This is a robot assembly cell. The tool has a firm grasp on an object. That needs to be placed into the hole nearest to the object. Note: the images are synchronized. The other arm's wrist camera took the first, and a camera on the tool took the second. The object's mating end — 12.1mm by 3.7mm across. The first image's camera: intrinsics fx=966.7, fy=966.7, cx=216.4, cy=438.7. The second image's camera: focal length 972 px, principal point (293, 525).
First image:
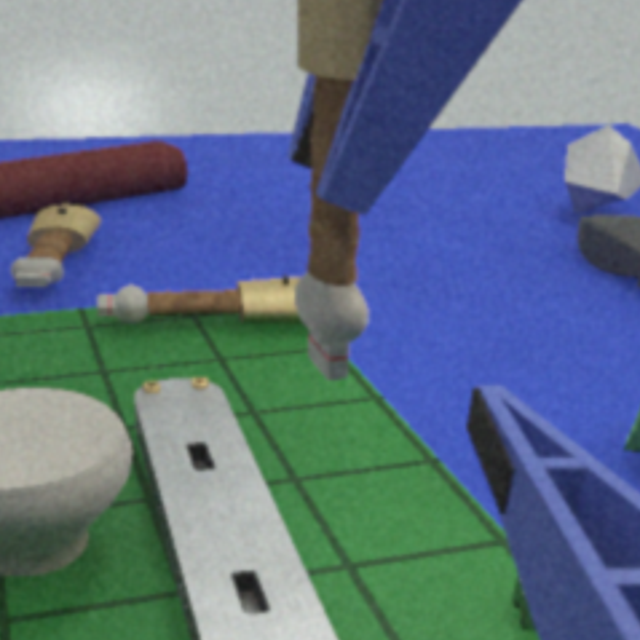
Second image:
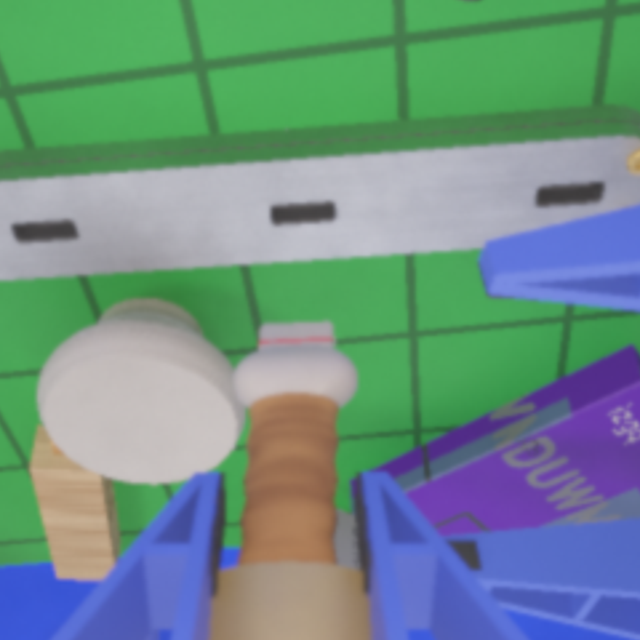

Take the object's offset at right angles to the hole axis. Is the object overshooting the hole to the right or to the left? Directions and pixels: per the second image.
left

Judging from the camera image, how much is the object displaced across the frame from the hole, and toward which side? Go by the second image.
1 mm toward the left

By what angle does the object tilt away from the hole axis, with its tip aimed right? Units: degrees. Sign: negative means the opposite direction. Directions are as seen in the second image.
+2.5

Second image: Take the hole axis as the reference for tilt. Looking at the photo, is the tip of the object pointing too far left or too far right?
It's pointing too far right.

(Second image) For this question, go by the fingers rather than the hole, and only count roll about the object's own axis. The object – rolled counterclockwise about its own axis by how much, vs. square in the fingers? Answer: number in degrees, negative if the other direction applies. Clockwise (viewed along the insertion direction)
+5.4

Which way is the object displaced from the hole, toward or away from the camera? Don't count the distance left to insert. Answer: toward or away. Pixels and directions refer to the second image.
toward

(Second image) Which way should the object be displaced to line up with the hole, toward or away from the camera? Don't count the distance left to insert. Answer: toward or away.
away
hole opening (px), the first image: (250, 591)
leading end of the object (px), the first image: (327, 367)
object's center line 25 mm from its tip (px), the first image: (333, 227)
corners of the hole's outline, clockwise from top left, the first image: (232, 573), (253, 571), (268, 610), (246, 613)
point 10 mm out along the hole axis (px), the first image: (251, 550)
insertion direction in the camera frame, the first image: [0.00, 0.87, 0.49]
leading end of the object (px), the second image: (297, 330)
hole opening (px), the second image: (303, 213)
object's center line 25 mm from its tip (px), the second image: (292, 447)
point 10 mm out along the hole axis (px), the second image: (303, 245)
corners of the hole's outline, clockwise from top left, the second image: (271, 206), (333, 202), (334, 220), (273, 224)
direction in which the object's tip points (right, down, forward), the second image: [0.04, -0.83, 0.56]
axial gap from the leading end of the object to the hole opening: 48 mm
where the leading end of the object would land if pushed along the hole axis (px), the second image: (295, 157)
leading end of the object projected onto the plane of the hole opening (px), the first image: (313, 581)
